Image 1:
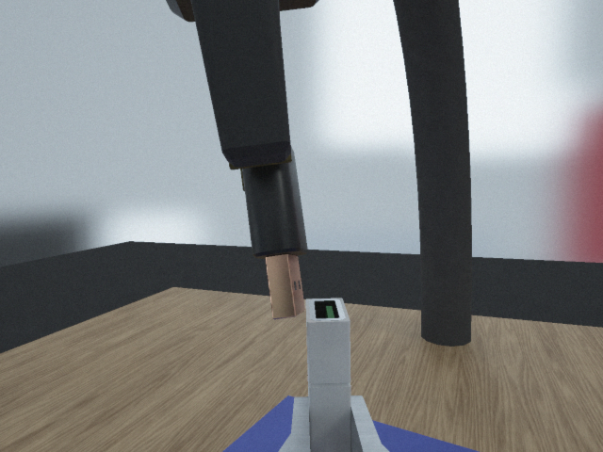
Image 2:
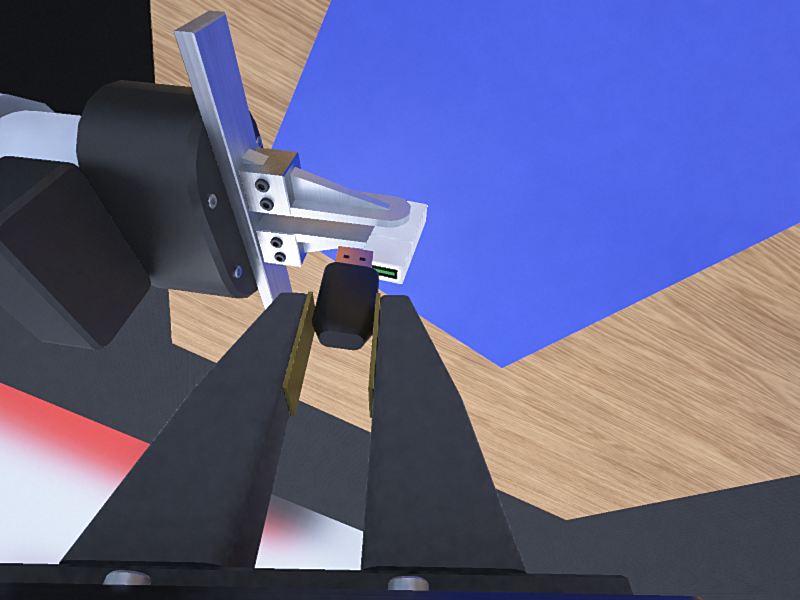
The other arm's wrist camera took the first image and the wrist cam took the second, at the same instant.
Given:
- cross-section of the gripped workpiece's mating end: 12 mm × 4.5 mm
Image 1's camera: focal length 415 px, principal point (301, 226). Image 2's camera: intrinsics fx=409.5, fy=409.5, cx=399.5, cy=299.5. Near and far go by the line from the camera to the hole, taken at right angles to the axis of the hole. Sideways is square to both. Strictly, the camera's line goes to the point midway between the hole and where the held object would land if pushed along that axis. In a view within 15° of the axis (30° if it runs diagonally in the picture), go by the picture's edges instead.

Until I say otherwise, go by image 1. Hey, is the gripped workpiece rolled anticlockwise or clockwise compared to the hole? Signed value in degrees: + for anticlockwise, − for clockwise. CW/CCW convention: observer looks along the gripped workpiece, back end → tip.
-8

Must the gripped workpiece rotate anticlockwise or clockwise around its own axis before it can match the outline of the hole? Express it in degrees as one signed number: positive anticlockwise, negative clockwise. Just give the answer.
+8

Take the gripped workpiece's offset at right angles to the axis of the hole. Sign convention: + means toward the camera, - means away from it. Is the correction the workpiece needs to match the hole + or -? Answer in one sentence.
The correction is -.

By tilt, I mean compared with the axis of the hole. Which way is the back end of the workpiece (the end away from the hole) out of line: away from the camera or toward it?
Away from the camera

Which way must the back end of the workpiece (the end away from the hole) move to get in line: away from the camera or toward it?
Toward it

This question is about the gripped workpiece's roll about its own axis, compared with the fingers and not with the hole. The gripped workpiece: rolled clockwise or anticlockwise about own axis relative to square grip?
Clockwise

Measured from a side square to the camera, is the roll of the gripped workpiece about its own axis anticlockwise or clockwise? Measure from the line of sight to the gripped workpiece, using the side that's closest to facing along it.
Clockwise

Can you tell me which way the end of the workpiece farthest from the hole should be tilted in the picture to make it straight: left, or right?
Right
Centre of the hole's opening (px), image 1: (326, 309)
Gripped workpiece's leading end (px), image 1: (290, 315)
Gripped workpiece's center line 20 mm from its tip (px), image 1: (277, 217)
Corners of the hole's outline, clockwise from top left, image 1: (314, 301), (334, 300), (339, 318), (315, 319)
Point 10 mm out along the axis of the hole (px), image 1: (325, 264)
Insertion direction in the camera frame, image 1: [0.03, 0.99, 0.12]
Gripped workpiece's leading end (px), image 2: (355, 253)
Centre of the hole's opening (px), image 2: (380, 271)
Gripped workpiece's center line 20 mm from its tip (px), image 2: (349, 291)
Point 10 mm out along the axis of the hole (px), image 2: (372, 290)
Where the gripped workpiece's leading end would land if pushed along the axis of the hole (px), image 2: (357, 250)
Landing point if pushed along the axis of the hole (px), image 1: (290, 323)
